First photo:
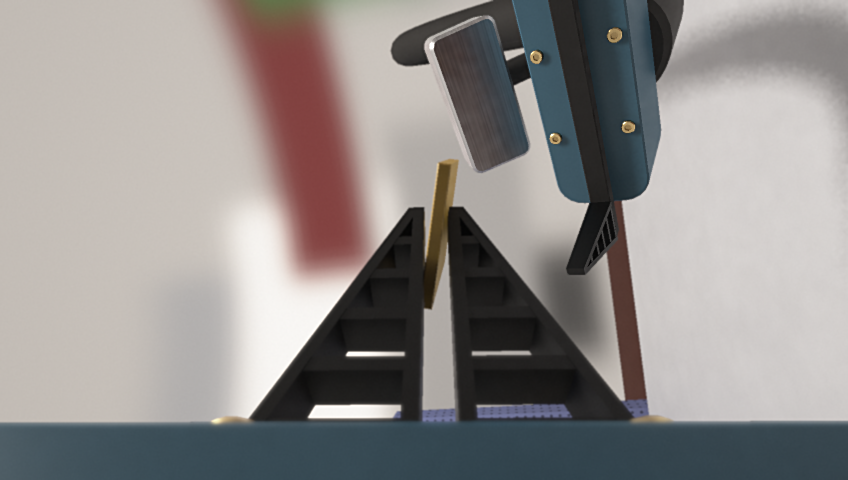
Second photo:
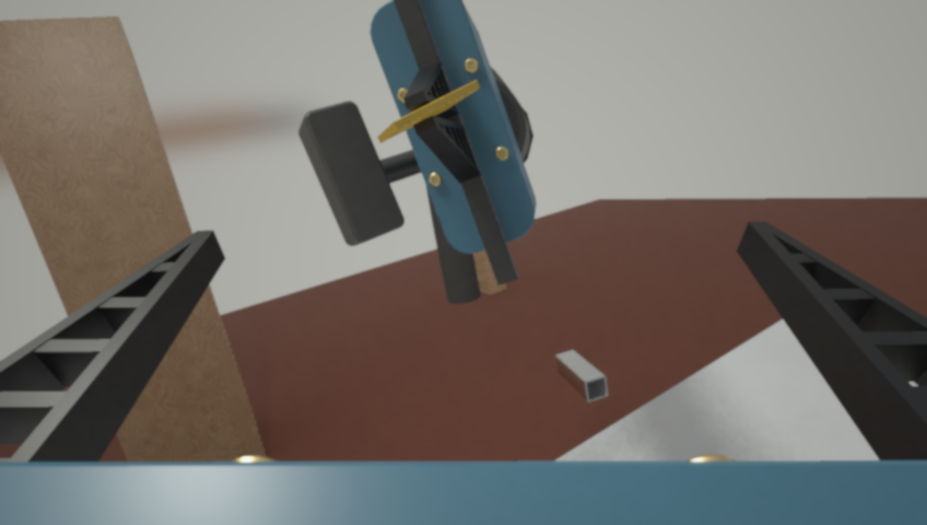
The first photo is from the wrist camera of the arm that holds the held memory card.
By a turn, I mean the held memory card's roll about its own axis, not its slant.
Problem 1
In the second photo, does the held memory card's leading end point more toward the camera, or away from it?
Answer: Toward
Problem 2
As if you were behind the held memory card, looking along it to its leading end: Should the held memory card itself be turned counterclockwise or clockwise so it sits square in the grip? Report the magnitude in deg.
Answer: Counterclockwise, 8°
